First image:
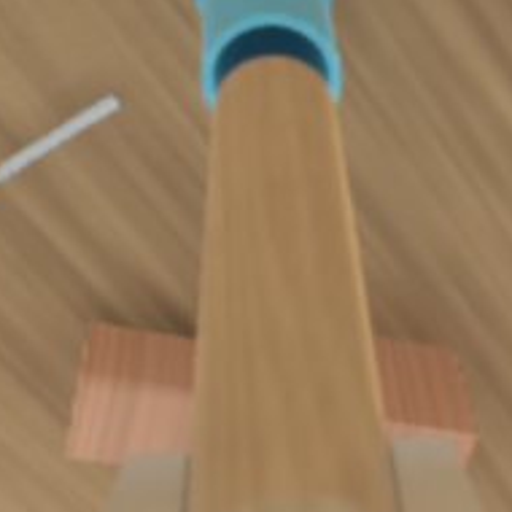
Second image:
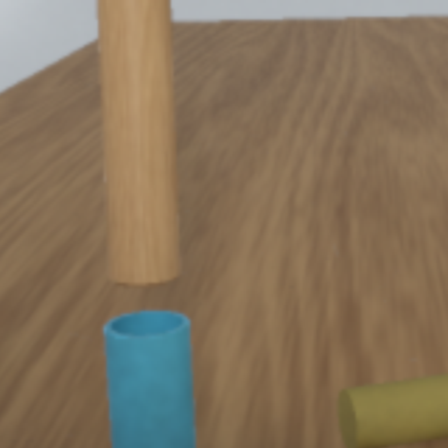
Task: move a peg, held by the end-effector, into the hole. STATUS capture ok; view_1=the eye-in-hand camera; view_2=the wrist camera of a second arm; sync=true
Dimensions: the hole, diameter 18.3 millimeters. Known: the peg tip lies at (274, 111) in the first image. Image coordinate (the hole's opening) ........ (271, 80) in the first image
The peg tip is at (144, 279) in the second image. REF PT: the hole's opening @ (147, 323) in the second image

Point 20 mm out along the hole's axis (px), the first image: (276, 136)
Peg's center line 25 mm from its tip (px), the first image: (277, 183)
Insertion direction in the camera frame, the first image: [-0.14, -0.51, 0.85]
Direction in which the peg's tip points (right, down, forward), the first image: [-0.13, -0.48, 0.87]
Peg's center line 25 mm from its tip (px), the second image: (141, 182)
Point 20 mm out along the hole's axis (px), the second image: (142, 247)
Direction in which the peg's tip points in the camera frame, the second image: [0.01, 0.99, 0.16]
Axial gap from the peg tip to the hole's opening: 12 mm
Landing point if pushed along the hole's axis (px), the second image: (147, 323)
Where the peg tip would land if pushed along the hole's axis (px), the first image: (271, 80)
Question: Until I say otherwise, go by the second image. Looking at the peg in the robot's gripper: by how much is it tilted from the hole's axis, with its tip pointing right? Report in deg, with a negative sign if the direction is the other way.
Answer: -1.1
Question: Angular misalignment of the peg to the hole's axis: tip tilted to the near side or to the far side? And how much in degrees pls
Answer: 2.5° to the near side
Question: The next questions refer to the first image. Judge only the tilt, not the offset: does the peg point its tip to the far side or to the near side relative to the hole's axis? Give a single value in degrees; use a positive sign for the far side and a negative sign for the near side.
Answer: +2.6
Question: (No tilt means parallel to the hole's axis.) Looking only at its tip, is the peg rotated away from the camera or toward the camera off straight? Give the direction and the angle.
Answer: Away from the camera, 2.6°
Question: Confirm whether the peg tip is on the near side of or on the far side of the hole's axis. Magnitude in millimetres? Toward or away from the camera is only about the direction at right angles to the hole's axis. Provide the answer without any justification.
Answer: 0 mm
